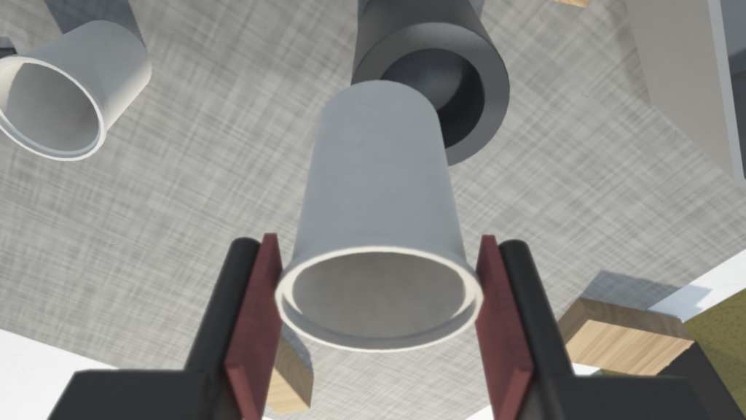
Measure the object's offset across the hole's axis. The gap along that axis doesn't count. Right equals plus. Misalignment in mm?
-13.3 mm

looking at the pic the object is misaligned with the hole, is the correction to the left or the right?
to the right

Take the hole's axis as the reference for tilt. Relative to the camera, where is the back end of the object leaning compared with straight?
Away from the camera

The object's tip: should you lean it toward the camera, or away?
away

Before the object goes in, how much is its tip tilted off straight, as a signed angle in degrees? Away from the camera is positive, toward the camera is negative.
-10.6°

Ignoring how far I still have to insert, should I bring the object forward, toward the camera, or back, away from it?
I should bring it back.
